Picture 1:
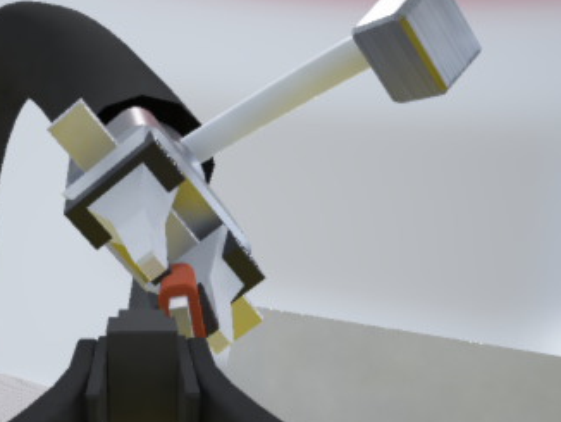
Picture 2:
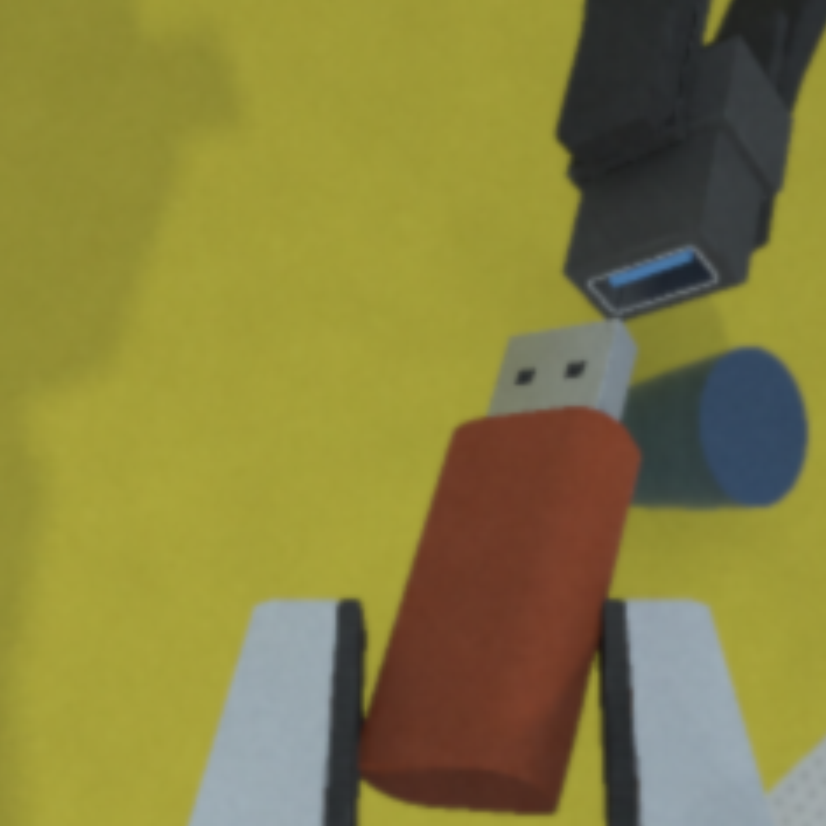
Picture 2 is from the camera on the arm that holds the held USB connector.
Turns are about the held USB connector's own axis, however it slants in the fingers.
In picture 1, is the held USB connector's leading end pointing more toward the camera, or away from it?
Toward
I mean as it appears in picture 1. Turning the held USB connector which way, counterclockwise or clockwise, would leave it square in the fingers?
Counterclockwise
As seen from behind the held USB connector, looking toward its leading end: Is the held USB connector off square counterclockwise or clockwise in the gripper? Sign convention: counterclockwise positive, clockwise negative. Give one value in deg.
29
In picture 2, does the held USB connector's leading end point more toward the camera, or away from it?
Away
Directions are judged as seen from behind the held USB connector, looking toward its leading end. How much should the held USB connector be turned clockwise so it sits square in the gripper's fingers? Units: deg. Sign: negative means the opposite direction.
29
